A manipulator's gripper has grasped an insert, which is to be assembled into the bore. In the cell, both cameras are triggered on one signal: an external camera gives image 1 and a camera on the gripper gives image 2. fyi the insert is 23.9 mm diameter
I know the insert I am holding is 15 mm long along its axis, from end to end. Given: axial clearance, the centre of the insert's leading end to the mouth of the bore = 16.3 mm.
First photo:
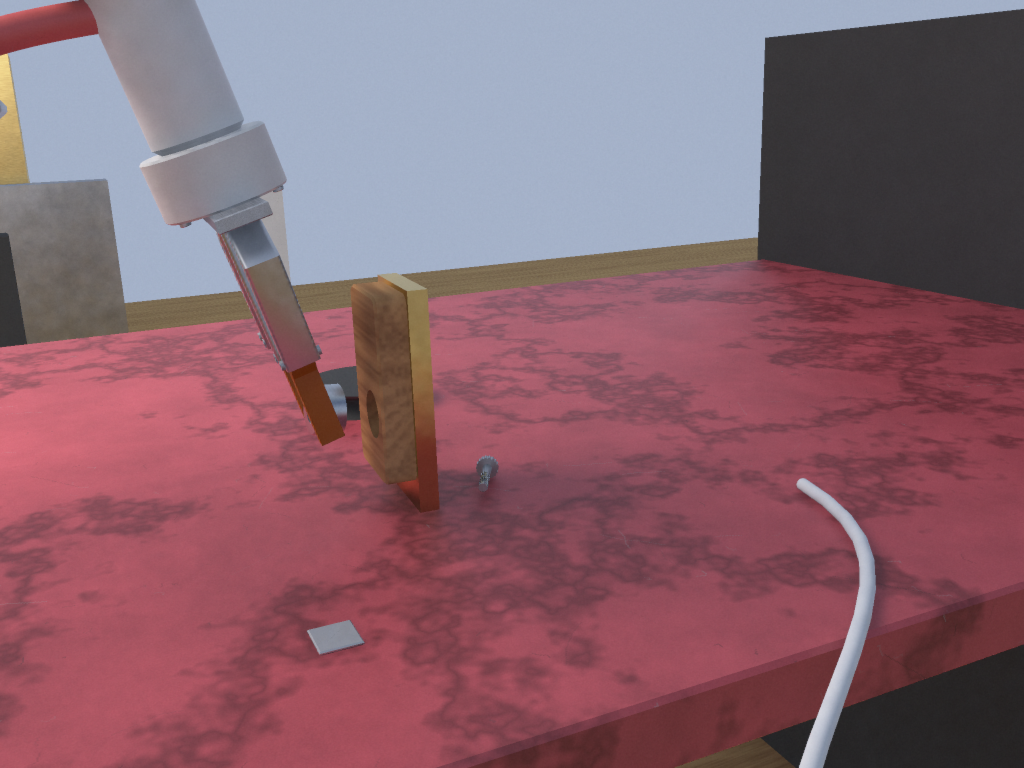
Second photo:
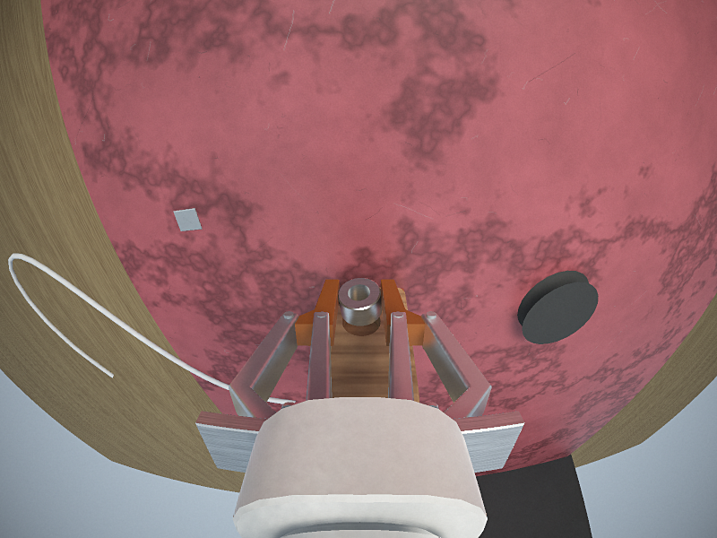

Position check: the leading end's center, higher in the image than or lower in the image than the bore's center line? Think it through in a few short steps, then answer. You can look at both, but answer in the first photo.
Leading end at (339, 408), bore at (372, 414)
Gap along the axis ≈ 16.3 mm
Pushed straight in, it lands at (371, 403)
Its miss has a component of 10.6 px up in the image
Scale that way ≈ 2.03 px/mm
Offset = 10.6 / 2.03 = 5.2 mm
=> Higher
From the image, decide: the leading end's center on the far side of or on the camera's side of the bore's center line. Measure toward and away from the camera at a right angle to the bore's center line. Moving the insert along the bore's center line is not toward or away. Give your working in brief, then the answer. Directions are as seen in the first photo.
The first photo: leading end at (339, 408), bore at (372, 414)
The second photo: leading end at (361, 309), bore at (361, 321)
Let g be the gap along the axis, d the offset away from the first photo's camera, and s the offset downward in the first photo
s ≈ -5.2 mm
In the first photo it looks 15.6 mm out along the axis: 0.98 g + 0.22 d = 15.6
In the second photo it looks 0.1 mm across the axis (right is positive): 0.95 d - 0.3 s = 0.1
Solving: g = 16.3 mm, d = -1.5 mm
=> Camera's side
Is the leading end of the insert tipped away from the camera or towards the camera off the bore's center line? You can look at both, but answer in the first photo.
Away
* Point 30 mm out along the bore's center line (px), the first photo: (312, 422)
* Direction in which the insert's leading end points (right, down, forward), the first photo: [0.88, -0.08, 0.46]
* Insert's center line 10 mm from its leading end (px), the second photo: (359, 298)
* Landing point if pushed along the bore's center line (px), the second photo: (361, 327)
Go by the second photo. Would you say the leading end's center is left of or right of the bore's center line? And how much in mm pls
0.1 mm right
